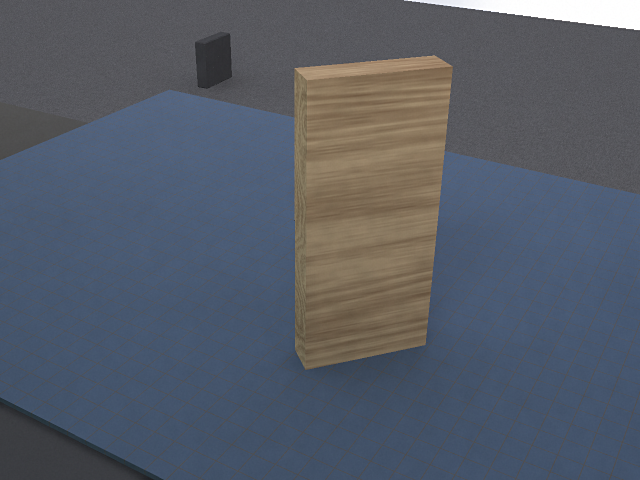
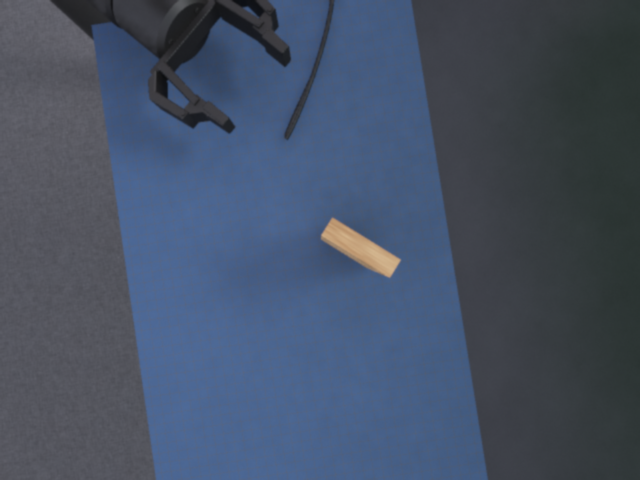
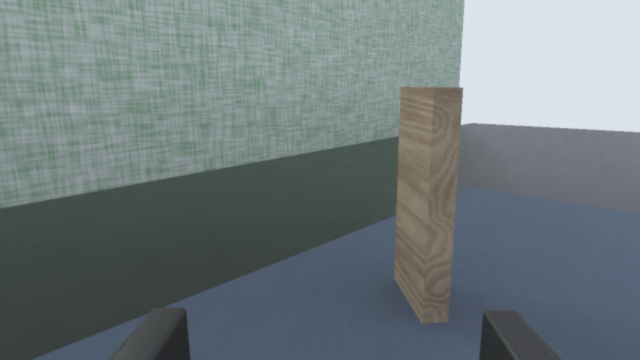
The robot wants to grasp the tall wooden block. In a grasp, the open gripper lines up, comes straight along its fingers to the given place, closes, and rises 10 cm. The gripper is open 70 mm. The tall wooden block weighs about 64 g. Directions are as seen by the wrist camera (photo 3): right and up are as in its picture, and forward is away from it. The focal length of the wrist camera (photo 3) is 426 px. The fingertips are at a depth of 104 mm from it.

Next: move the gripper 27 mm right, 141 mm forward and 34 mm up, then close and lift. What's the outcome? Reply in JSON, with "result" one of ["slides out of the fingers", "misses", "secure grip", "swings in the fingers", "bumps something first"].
{"result": "bumps something first"}

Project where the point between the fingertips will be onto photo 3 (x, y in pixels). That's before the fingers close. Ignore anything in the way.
(372, 195)

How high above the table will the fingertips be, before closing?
67 mm
